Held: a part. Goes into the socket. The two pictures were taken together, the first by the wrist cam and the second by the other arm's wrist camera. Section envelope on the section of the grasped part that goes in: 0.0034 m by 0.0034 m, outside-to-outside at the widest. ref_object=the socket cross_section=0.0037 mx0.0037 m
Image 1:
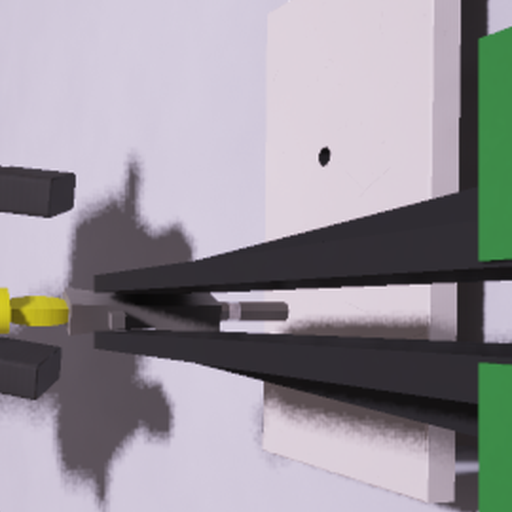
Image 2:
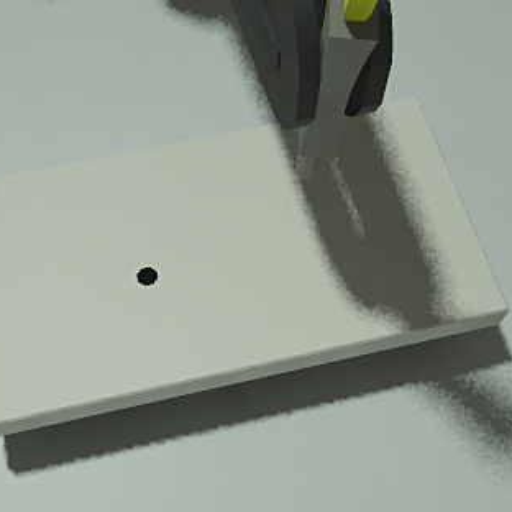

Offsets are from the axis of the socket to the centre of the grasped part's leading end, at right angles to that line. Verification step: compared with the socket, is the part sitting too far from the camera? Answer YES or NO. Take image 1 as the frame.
NO
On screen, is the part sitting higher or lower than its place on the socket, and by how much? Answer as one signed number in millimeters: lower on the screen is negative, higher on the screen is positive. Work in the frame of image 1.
-29.3 mm
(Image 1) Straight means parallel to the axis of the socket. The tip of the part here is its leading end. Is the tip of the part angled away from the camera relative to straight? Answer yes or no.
no
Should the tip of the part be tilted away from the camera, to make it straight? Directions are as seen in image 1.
Yes
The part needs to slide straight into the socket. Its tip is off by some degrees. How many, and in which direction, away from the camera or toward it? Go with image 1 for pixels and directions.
10.2 degrees, toward the camera.
